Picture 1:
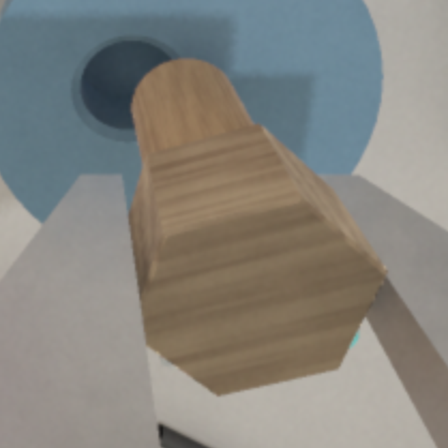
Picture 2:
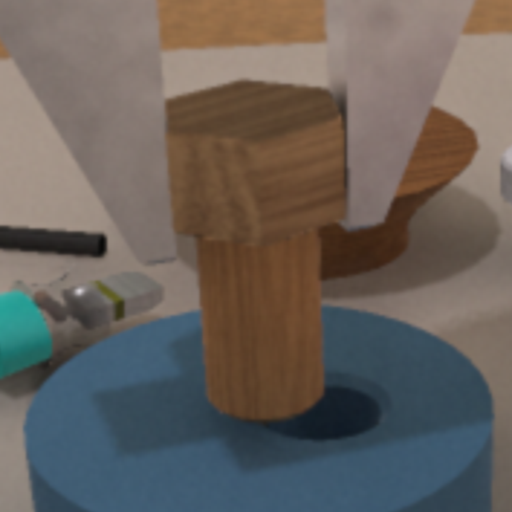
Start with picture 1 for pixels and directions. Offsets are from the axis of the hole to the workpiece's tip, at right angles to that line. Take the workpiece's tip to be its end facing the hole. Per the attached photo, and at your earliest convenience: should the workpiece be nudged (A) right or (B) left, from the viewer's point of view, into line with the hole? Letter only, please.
B
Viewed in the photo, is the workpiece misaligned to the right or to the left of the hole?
Right
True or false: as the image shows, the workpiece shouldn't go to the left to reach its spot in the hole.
False
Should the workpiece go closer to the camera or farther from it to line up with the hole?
Closer
